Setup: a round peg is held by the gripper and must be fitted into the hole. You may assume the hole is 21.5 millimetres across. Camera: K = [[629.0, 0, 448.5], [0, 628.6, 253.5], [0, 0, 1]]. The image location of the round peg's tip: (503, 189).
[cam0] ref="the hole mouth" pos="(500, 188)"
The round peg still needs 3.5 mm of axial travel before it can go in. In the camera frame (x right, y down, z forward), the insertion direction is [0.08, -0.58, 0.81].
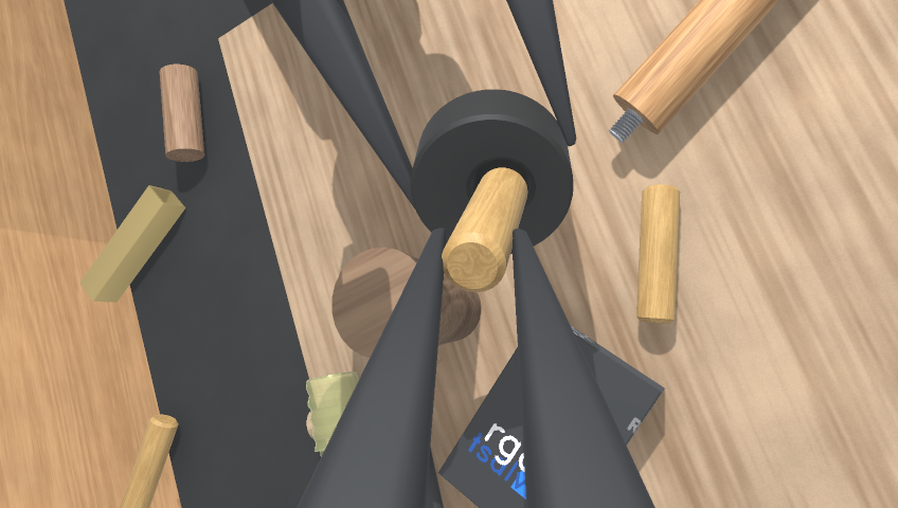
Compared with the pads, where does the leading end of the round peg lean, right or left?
Right
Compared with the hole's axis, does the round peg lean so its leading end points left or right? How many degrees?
7° right
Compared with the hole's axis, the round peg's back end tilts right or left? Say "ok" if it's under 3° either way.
Left
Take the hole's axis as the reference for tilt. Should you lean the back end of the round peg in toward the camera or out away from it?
away
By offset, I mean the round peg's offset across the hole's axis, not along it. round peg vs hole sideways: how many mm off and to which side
1.0 mm, right
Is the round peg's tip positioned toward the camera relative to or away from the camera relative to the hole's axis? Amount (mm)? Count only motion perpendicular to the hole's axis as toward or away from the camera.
1.3 mm toward
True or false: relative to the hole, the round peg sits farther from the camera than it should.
False
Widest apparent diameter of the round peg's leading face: 38 px
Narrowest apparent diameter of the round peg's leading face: 36 px
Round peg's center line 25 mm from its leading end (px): (493, 214)
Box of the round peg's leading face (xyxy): [484, 171, 522, 207]
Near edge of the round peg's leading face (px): (504, 171)
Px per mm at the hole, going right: 2.8
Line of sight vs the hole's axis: 30°
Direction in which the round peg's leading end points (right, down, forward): [0.20, -0.40, 0.89]
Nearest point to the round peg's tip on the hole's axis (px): (500, 193)
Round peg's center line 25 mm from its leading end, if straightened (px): (503, 228)
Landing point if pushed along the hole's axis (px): (503, 185)
